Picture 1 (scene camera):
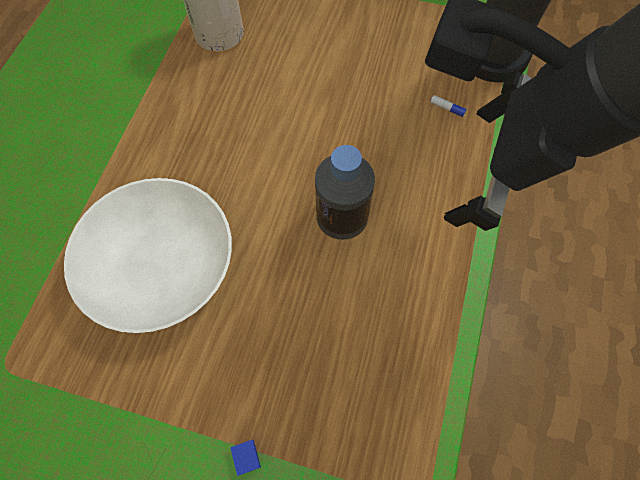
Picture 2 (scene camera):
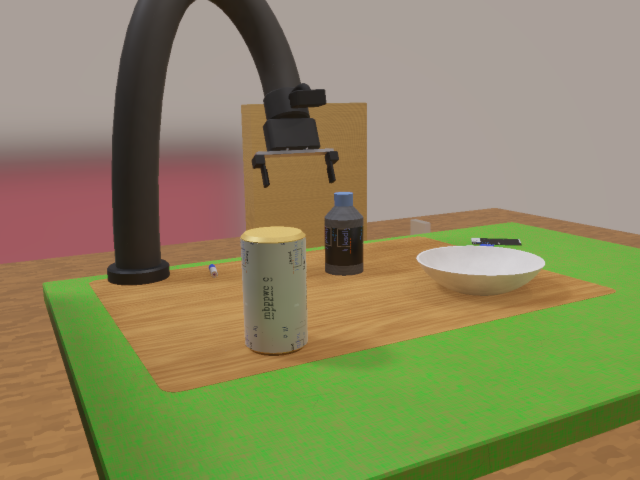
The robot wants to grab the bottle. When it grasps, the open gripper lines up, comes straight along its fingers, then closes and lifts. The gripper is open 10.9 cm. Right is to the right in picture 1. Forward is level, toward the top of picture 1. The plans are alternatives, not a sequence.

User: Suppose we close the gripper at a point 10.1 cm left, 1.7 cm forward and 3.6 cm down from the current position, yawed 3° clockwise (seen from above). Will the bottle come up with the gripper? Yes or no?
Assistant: Yes

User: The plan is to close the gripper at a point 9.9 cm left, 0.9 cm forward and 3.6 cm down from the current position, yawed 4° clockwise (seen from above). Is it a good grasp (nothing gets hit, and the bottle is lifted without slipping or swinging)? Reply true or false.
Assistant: true

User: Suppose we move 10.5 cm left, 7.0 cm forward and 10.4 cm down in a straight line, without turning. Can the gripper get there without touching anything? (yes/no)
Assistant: no
